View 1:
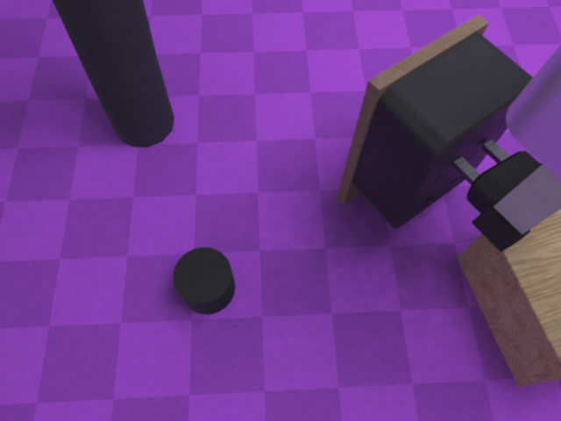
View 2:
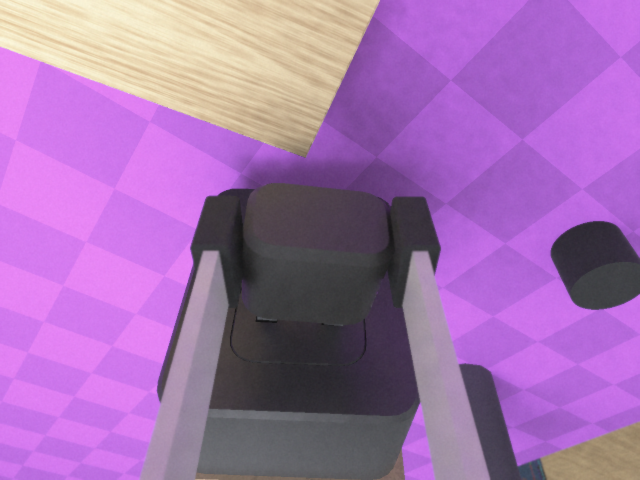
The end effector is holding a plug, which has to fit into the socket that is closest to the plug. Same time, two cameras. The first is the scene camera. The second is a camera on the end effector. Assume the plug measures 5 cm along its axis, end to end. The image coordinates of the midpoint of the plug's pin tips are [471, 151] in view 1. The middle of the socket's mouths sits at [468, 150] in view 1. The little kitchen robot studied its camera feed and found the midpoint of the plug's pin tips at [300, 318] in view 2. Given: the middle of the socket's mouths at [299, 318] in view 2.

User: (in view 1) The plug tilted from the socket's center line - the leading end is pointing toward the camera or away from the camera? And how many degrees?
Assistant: 8.3° away
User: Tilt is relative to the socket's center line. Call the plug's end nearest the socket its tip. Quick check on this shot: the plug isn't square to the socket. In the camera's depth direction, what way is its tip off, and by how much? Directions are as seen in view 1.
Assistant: Away from the camera, 8.3°
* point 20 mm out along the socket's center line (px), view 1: [494, 175]
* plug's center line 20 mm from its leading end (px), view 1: [496, 176]
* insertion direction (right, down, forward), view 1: [-0.59, -0.73, 0.34]
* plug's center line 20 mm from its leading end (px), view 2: [307, 284]
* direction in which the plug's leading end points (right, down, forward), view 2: [-0.14, 0.64, 0.76]
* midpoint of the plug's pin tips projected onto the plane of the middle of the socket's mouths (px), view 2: [300, 320]
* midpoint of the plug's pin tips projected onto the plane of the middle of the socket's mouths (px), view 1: [469, 150]
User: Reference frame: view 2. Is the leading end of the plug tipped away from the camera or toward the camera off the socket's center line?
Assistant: away
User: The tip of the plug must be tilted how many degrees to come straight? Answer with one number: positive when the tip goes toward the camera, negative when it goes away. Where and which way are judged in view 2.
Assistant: +6.5°
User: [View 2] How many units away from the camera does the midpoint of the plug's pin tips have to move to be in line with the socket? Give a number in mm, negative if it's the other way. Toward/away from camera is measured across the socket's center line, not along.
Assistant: 1
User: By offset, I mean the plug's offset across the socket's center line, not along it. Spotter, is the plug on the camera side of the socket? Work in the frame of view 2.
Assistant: Yes
